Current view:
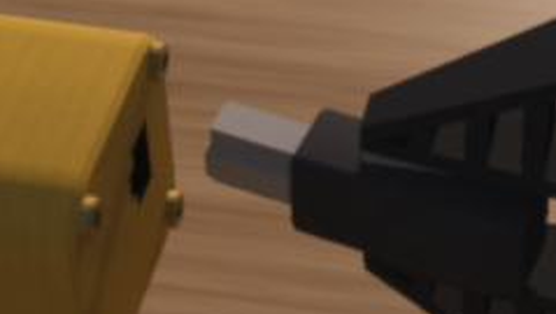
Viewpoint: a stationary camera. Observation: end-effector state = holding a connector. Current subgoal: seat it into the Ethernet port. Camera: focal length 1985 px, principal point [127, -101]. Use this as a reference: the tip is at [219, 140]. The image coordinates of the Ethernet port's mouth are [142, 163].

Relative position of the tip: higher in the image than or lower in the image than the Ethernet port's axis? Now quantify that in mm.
5.2 mm higher

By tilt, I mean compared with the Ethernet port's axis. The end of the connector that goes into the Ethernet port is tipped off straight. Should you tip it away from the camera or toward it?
toward

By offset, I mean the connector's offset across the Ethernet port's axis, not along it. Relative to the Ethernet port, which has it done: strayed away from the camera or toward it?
away

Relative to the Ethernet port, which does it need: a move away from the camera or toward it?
toward

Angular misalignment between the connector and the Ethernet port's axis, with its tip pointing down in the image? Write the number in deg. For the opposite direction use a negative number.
-8

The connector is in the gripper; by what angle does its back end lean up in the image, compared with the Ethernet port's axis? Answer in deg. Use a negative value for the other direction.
-8
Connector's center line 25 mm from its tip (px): [368, 186]
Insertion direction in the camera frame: [-0.95, -0.11, 0.29]
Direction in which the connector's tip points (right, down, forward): [-0.88, -0.23, 0.41]
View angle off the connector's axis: 70 degrees
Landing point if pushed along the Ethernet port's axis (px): [171, 133]
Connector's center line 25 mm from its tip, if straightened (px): [377, 163]
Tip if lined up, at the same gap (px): [192, 171]
